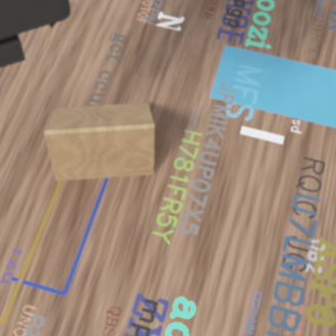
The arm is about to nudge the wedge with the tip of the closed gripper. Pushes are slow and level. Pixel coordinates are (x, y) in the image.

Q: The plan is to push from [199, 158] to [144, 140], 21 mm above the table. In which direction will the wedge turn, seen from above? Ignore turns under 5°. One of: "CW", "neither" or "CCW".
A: neither
